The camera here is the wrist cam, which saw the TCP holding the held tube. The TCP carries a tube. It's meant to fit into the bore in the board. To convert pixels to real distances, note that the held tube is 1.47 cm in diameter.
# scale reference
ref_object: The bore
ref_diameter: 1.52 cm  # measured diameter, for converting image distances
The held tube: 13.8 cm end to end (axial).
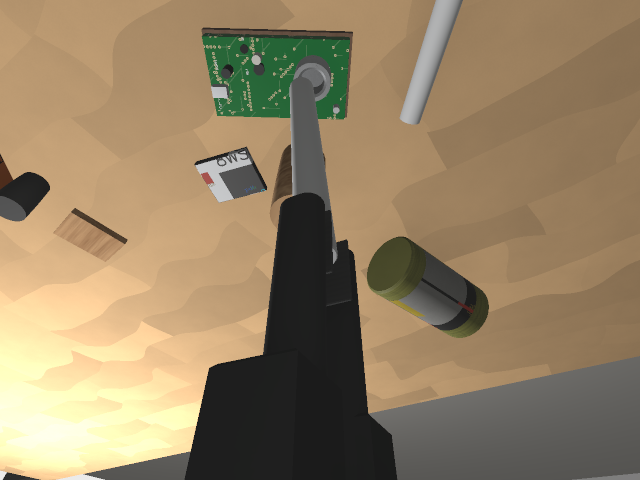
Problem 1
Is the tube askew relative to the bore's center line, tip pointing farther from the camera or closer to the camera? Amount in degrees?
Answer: closer, 1°
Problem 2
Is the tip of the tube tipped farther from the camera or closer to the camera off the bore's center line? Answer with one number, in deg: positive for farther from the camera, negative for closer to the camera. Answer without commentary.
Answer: -1
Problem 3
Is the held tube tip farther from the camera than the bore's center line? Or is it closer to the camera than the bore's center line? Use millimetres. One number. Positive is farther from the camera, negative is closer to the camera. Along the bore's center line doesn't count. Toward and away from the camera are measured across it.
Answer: 4.0
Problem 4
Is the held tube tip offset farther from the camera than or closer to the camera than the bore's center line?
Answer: farther
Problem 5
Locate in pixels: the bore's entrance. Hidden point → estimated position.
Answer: (311, 83)
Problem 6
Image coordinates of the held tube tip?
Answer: (301, 89)
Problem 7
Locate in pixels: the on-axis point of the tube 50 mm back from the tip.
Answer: (305, 129)
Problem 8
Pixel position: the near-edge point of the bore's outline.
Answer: (314, 70)
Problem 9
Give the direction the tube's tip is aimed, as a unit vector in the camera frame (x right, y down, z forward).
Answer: [-0.07, -0.72, 0.69]
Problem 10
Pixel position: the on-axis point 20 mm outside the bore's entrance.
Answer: (310, 95)
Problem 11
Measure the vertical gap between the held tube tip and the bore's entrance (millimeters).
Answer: 2.9 mm
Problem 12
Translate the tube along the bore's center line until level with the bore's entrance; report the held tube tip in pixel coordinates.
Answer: (301, 87)
